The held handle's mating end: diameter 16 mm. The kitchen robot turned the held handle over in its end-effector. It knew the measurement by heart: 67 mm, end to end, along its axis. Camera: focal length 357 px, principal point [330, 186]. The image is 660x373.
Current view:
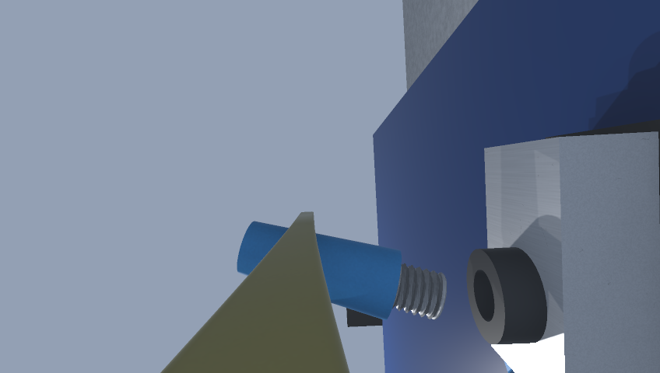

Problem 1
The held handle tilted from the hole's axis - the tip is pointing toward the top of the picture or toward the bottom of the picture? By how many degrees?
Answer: Down, 17°

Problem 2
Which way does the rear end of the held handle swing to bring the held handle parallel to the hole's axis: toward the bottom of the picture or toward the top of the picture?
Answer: Down

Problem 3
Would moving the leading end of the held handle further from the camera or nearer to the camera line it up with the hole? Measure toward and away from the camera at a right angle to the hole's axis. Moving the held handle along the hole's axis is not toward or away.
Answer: Nearer

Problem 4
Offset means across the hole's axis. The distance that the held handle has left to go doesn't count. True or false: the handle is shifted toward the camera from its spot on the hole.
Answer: False

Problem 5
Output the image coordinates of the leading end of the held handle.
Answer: [439, 296]

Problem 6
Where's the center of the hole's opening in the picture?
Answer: [483, 295]

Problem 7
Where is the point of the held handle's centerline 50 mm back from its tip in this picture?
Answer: [295, 259]

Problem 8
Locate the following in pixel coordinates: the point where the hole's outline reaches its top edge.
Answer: [479, 269]

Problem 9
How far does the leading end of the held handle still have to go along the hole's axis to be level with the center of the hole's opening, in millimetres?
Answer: 14.0 mm

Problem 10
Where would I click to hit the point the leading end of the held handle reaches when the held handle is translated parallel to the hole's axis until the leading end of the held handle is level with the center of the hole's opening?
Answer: [481, 294]
